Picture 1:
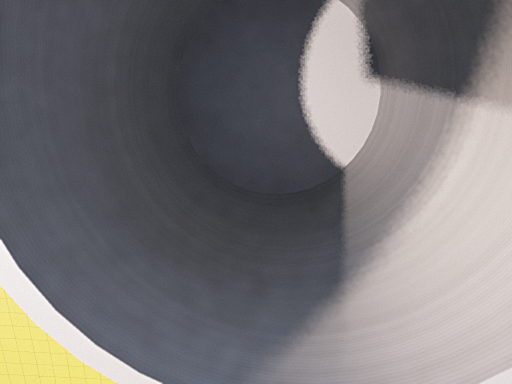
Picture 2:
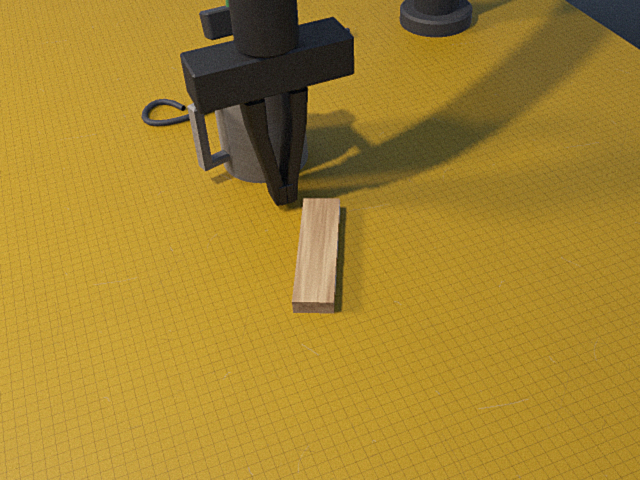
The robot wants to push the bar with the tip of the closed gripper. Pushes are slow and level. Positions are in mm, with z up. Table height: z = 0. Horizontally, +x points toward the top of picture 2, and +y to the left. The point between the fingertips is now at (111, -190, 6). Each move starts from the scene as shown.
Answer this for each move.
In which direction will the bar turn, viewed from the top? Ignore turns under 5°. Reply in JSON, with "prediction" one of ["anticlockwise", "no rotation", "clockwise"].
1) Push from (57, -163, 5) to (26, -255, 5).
{"prediction": "clockwise"}
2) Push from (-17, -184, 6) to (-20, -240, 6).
{"prediction": "anticlockwise"}
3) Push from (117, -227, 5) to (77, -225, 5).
{"prediction": "no rotation"}
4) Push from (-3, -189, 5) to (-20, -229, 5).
{"prediction": "anticlockwise"}
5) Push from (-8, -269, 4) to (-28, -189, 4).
{"prediction": "clockwise"}
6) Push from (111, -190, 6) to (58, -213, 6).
{"prediction": "clockwise"}
